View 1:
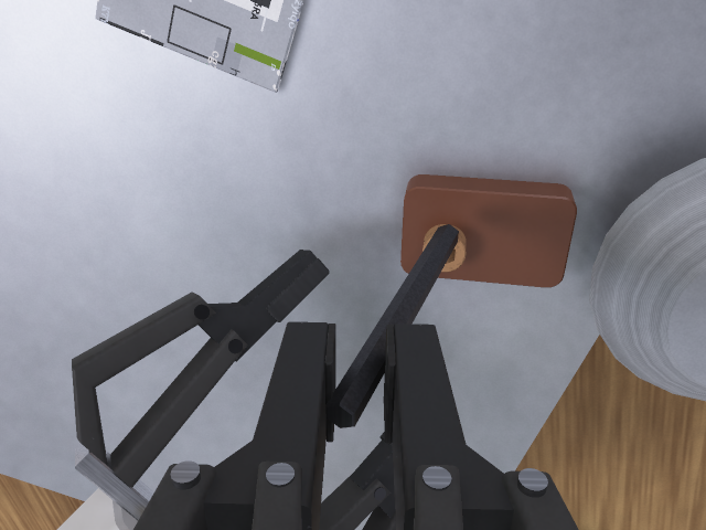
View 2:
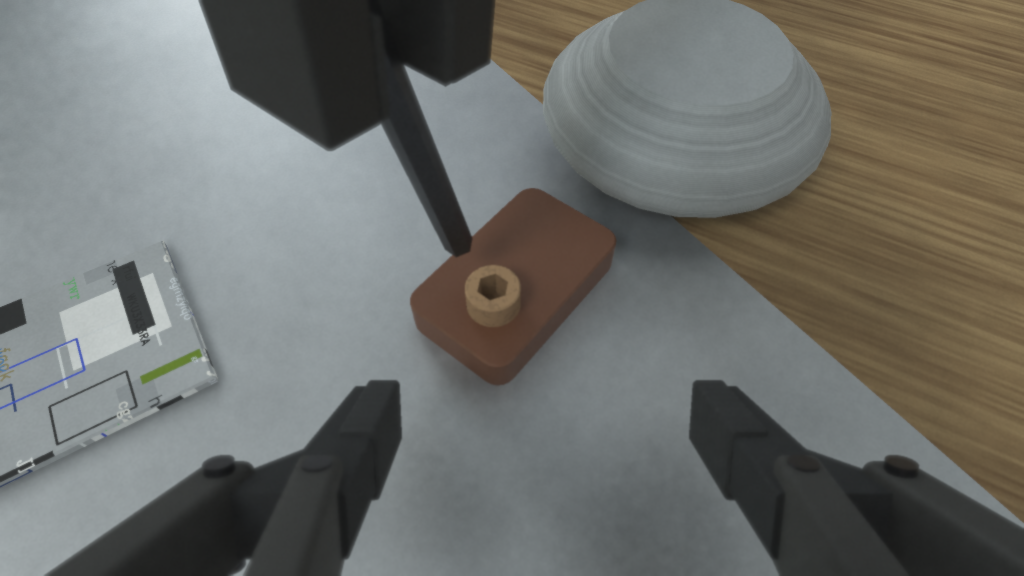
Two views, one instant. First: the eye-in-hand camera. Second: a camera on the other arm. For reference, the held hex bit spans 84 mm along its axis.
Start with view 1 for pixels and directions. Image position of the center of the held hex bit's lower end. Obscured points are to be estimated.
(448, 233)

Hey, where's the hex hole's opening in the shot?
(443, 254)

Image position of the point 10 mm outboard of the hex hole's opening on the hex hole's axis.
(442, 269)

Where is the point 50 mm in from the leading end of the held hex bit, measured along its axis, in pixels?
(394, 324)

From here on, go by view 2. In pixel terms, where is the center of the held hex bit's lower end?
(459, 244)

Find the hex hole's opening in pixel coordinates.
(492, 286)

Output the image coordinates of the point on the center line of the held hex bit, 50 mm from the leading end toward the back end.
(404, 123)

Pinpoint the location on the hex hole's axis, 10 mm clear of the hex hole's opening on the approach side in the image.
(491, 264)

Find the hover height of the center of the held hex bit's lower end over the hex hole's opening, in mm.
7.5 mm

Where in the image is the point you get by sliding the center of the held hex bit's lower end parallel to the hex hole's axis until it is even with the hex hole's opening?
(461, 262)

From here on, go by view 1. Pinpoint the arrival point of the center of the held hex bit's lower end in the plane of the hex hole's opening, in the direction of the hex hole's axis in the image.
(449, 223)

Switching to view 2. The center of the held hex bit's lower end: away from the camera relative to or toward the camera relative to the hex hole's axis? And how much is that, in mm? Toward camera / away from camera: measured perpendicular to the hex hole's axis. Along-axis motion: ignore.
away, 8.7 mm

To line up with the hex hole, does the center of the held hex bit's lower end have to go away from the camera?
no

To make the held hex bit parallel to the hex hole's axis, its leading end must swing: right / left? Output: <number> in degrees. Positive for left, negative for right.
+8

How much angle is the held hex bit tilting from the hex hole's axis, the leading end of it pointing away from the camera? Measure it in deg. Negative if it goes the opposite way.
+11

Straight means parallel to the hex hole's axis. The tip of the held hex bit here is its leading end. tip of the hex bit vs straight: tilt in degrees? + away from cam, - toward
+11°

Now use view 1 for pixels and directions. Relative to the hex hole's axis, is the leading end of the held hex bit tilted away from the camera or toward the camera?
toward

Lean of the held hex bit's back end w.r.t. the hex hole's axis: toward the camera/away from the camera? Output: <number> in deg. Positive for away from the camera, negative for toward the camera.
+2

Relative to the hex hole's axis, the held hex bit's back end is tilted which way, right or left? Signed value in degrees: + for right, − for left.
-13

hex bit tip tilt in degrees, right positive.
13
